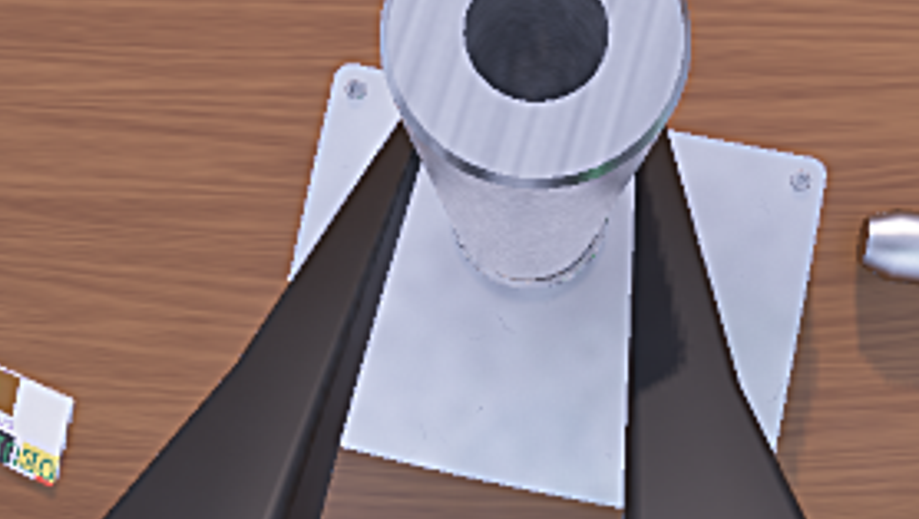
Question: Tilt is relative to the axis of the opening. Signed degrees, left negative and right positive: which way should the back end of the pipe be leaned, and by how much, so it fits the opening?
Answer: -4°

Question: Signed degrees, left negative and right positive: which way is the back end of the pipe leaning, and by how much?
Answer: +4°

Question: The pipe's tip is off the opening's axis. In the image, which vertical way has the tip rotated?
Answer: Down

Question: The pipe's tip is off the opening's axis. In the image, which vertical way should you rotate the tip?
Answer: Up

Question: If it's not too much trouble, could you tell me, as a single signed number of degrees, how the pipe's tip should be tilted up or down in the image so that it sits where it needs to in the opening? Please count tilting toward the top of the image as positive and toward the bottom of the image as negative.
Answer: +5°
